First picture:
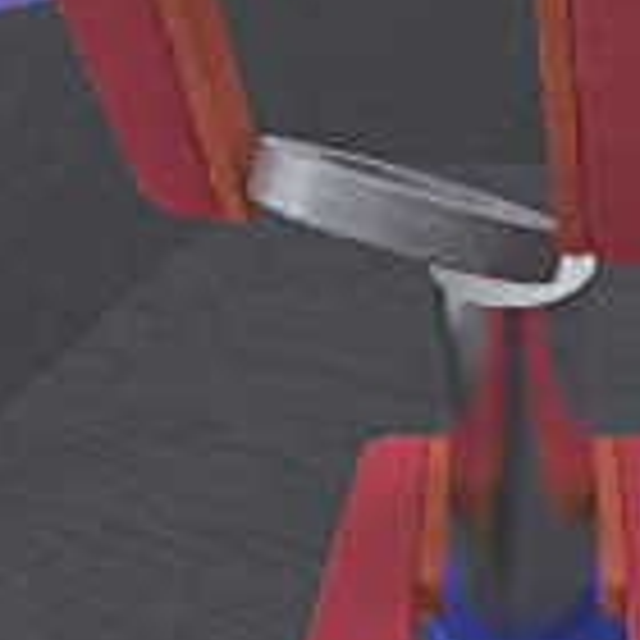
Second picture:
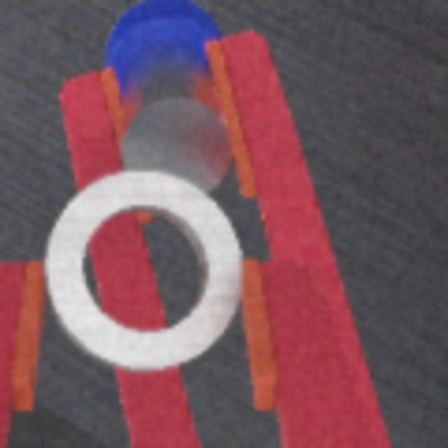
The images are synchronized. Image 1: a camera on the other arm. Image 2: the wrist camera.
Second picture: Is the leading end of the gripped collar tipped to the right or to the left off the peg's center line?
Left
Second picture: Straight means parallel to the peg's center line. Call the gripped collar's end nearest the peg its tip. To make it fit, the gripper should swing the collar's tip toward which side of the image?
Right
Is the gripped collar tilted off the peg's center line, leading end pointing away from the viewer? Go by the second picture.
Yes
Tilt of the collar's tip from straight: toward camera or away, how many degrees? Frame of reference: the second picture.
Away, 30°
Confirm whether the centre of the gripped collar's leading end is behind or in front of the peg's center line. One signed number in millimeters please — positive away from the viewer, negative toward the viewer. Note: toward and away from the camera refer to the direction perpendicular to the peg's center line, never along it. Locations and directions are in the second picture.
12.4
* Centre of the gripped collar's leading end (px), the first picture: (402, 237)
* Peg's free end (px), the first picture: (512, 259)
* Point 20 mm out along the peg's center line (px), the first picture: (503, 34)
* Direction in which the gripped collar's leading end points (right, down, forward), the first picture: [-0.29, 0.94, 0.17]
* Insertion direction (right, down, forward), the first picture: [0.04, 0.80, 0.61]
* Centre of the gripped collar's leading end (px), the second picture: (139, 273)
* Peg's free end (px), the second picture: (176, 150)
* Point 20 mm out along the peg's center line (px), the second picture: (182, 200)
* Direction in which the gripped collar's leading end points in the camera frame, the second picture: [-0.18, 0.23, 0.96]
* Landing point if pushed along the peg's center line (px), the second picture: (139, 246)
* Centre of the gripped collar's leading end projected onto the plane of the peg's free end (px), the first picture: (412, 341)
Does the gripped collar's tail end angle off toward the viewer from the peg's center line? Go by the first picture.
No
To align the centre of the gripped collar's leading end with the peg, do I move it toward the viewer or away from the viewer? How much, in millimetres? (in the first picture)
Away, 10.6 mm
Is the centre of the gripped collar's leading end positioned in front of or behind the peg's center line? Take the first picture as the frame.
In front
